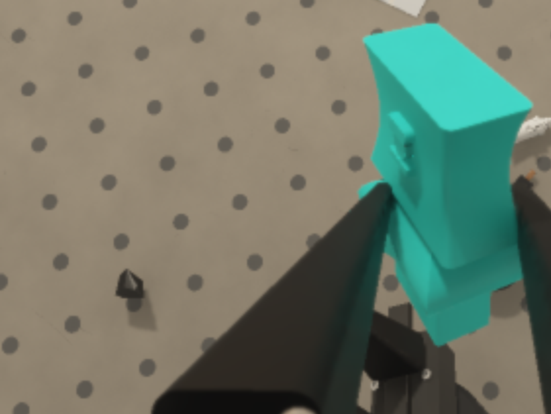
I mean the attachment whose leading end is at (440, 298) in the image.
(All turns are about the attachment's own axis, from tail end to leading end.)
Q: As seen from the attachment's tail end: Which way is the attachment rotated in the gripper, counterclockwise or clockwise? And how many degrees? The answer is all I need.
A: Counterclockwise, 28°

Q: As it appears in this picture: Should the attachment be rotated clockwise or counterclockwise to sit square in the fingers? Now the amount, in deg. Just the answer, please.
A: Clockwise, 28°

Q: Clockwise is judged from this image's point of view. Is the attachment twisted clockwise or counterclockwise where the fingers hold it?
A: Counterclockwise
